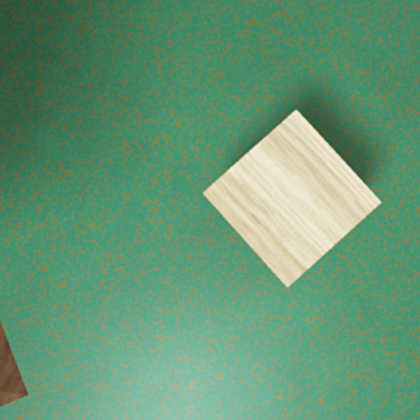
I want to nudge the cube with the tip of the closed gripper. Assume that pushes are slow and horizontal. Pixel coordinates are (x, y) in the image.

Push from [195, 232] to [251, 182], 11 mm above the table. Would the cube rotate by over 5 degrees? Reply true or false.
true
